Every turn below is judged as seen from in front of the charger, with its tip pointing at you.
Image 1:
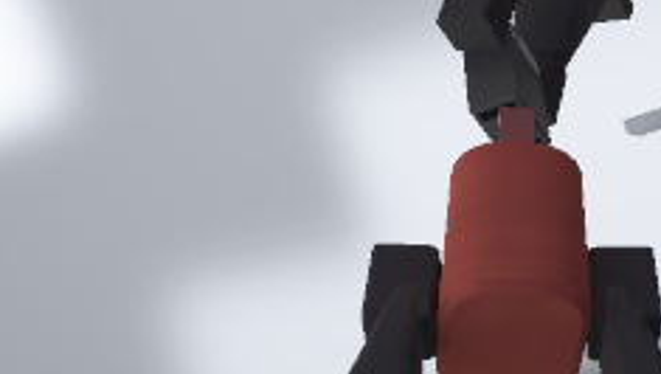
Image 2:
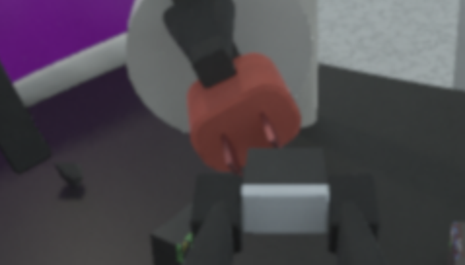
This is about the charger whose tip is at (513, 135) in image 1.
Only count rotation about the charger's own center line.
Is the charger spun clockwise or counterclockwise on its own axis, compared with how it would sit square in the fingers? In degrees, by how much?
3.9 degrees counterclockwise
